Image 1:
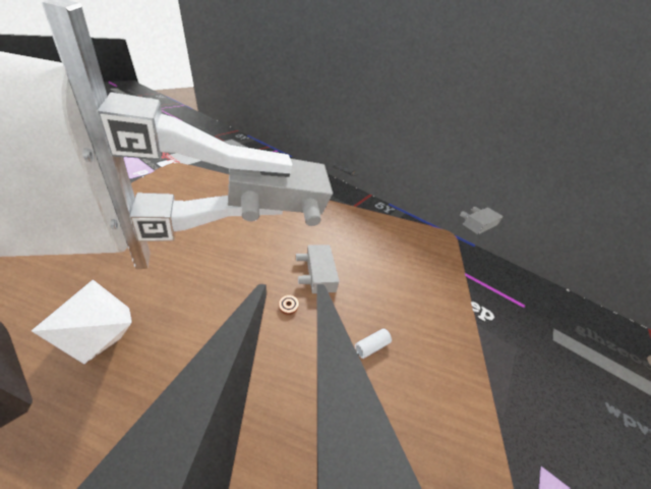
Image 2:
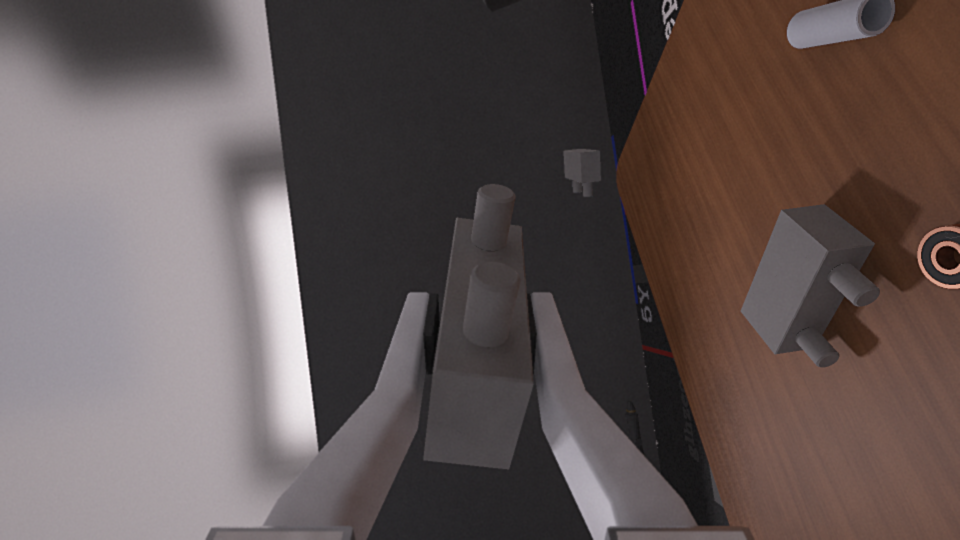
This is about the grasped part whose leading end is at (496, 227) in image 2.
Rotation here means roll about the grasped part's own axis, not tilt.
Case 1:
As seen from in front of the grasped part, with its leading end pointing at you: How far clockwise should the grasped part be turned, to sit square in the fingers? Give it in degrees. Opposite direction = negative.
-2
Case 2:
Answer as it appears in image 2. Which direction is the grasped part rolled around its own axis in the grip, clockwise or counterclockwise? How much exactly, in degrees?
Clockwise, 2°
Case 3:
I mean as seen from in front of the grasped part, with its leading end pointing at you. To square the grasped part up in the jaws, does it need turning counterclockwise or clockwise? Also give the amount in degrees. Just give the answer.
Counterclockwise, 2°
